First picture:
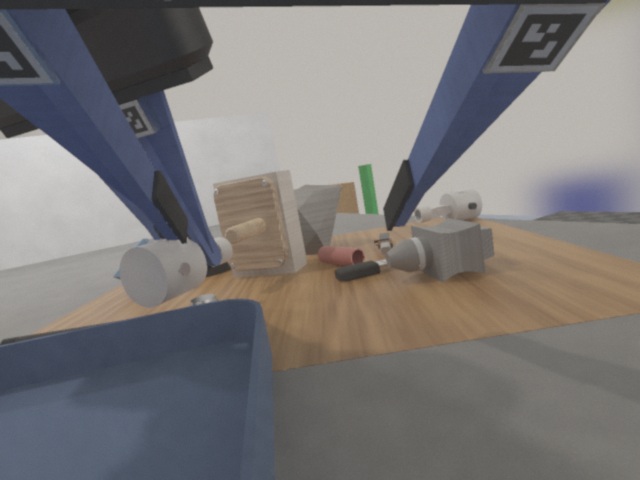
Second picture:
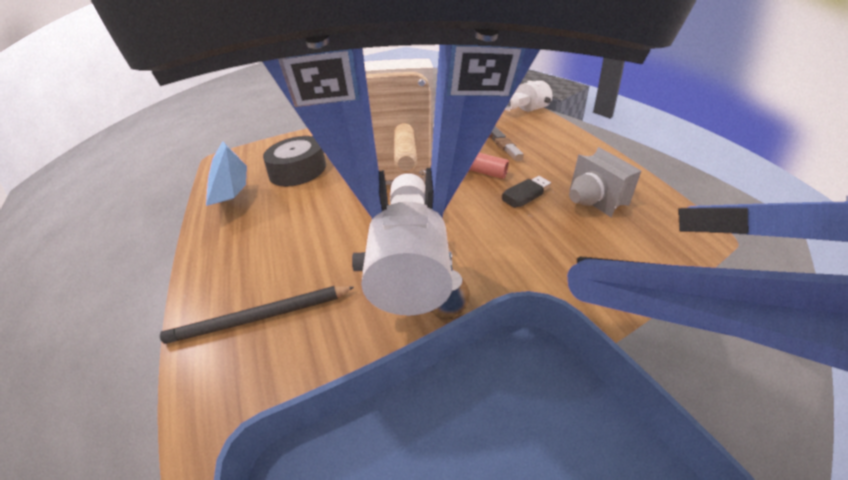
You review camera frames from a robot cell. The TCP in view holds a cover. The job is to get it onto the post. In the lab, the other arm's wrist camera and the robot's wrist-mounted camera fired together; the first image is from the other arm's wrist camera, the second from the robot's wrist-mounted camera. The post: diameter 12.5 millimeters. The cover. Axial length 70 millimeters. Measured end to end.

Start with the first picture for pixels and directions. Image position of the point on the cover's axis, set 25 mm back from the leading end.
(198, 258)
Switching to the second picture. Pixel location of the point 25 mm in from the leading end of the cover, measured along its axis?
(407, 216)
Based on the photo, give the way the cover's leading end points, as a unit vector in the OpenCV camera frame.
[-0.06, -0.63, 0.78]
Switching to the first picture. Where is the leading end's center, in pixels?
(222, 249)
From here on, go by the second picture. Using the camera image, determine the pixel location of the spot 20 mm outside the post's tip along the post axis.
(407, 182)
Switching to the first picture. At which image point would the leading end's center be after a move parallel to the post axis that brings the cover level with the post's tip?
(233, 244)
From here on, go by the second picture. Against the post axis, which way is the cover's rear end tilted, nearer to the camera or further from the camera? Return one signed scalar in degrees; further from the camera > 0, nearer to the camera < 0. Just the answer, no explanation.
-2
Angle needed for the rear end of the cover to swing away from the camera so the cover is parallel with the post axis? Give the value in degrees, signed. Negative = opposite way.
2
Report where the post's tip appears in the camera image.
(406, 163)
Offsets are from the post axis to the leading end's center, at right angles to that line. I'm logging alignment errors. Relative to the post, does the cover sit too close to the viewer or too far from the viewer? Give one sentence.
It sits too far from the viewer.
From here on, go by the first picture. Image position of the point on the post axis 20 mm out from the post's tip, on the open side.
(215, 242)
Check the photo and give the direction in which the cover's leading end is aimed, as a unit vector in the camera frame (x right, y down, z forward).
[0.37, -0.19, 0.91]
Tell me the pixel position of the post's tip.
(231, 236)
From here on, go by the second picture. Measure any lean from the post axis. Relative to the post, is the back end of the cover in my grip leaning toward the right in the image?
No
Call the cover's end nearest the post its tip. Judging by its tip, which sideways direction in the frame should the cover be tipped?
Left
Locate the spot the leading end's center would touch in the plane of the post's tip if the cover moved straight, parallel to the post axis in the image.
(407, 173)
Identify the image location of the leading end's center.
(408, 188)
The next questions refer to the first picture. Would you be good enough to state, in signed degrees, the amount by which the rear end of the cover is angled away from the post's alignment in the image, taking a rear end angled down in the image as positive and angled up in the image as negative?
-2°
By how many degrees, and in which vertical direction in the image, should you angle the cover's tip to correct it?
2° up
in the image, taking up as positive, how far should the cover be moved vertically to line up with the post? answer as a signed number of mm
+6 mm
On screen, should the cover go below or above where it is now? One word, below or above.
above
